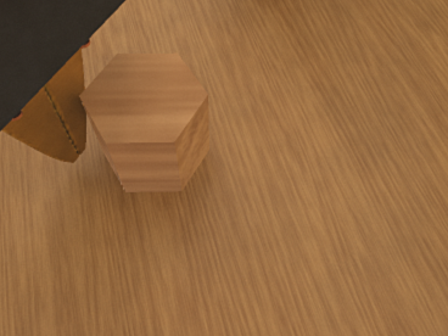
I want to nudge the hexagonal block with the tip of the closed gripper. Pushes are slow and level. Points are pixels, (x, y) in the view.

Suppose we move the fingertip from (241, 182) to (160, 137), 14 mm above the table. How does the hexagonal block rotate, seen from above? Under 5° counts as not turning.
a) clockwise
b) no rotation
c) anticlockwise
b
